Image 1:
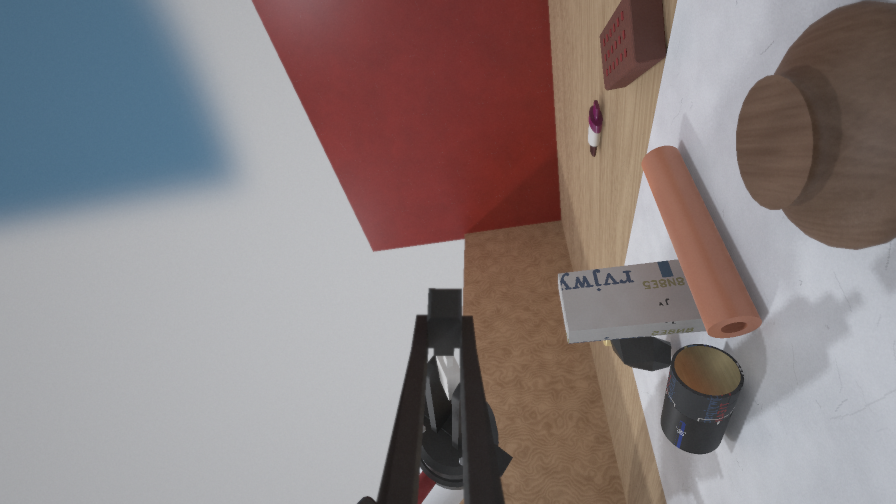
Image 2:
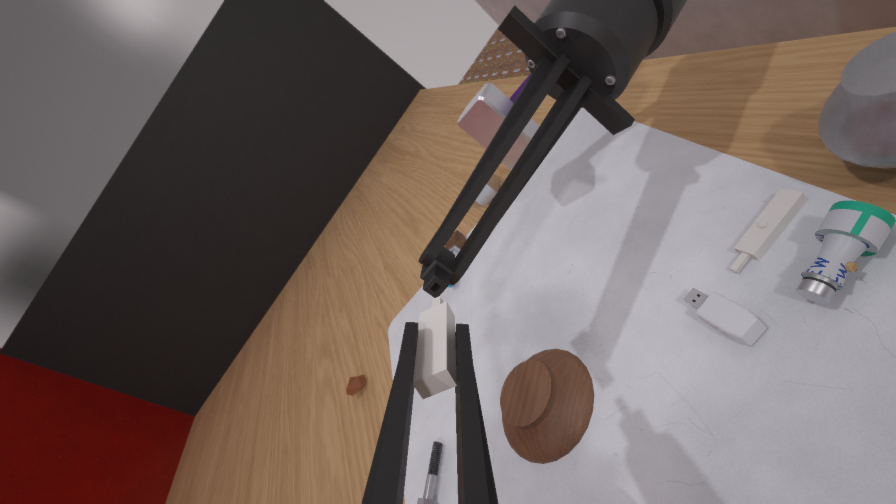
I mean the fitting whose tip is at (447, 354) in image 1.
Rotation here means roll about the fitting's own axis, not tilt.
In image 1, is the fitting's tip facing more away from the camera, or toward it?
toward
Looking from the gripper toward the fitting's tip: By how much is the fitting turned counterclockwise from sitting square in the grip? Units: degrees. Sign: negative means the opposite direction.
+29
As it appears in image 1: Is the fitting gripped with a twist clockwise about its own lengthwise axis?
yes
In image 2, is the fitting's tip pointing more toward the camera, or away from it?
away
